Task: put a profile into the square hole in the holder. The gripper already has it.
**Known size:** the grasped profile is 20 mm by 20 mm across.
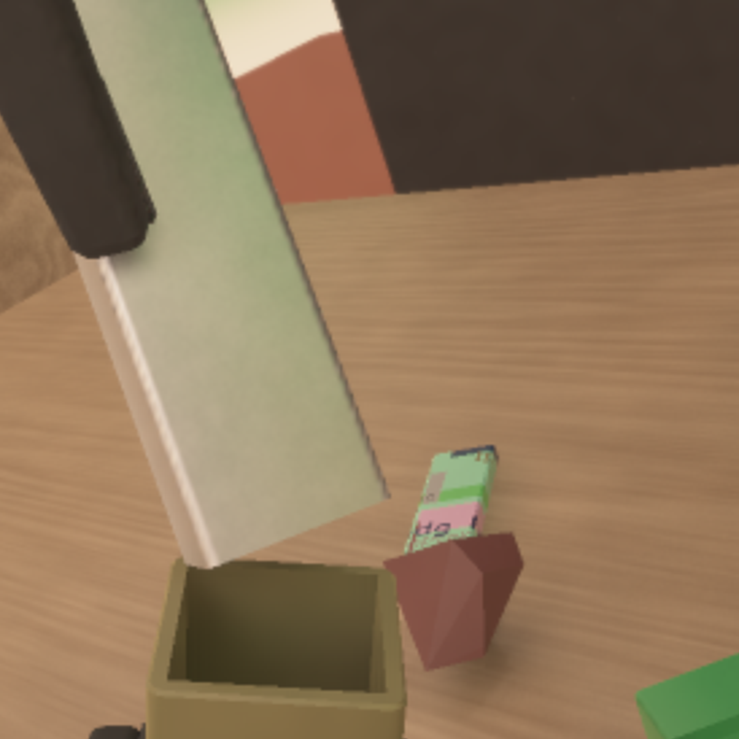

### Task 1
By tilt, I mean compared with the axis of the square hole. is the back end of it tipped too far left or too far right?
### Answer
left
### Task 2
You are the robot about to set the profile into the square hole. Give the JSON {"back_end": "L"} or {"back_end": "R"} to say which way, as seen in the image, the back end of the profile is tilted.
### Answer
{"back_end": "L"}
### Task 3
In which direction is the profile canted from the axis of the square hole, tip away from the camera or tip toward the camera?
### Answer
Toward
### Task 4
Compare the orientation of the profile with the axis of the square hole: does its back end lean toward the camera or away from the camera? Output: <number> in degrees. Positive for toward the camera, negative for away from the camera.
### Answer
-26
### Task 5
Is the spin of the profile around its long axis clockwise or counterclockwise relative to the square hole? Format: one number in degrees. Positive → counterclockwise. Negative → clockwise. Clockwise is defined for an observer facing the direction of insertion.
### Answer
+17
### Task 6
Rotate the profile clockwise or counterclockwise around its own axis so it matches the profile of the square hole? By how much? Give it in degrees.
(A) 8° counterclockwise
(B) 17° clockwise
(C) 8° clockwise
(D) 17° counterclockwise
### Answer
B
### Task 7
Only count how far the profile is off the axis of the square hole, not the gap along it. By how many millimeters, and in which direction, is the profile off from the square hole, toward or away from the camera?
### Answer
5 mm away from the camera
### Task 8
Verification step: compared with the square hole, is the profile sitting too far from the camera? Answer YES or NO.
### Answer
YES
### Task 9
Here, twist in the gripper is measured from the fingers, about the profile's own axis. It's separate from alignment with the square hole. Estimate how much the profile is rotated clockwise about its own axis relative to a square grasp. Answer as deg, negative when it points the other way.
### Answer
-31
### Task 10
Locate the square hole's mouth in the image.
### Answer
[279, 623]
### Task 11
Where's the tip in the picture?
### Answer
[283, 532]
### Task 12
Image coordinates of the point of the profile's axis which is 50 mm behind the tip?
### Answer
[122, 95]
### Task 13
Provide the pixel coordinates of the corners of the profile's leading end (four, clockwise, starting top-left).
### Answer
[184, 564], [347, 500], [395, 496], [207, 569]
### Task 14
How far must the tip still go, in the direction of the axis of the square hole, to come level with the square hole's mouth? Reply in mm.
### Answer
8 mm
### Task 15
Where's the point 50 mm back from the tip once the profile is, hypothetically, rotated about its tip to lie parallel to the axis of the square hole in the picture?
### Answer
[308, 52]
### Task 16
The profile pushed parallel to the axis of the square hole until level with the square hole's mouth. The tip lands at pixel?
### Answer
[280, 594]
